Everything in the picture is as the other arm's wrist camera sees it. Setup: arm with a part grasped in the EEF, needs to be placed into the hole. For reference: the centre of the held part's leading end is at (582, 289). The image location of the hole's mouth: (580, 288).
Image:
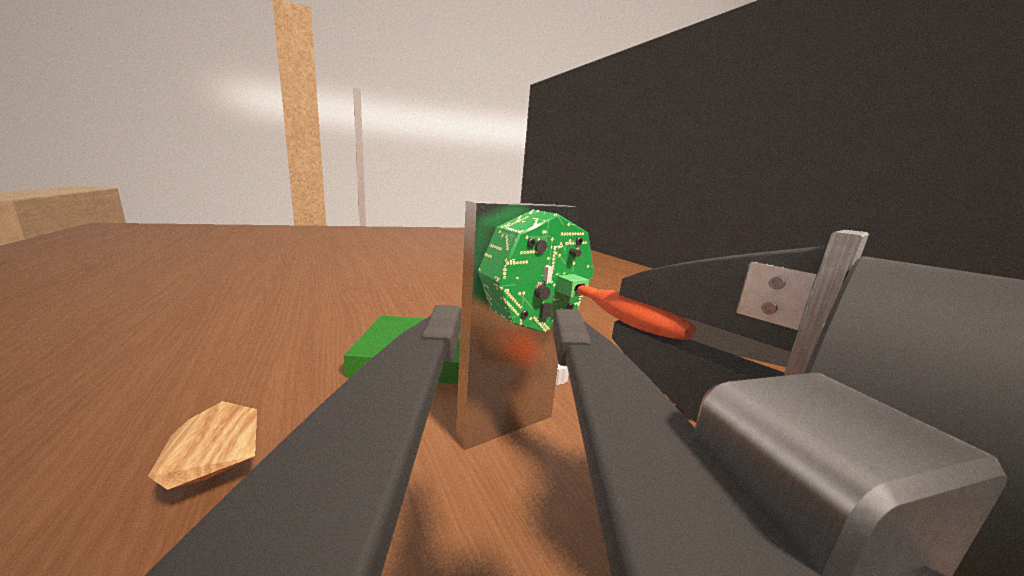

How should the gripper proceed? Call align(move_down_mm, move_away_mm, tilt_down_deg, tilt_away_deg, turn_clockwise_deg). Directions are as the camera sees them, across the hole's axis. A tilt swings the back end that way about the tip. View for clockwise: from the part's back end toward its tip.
align(0.0, -0.1, 0, 0, 0)

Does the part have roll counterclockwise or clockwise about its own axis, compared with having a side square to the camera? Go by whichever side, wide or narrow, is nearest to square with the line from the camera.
Counterclockwise
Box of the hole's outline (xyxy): [574, 284, 585, 292]
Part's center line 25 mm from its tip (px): (622, 305)
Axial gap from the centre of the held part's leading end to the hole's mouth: 1.6 mm
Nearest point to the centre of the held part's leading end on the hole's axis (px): (582, 289)
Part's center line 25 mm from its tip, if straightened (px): (622, 305)
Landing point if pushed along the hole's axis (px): (580, 288)
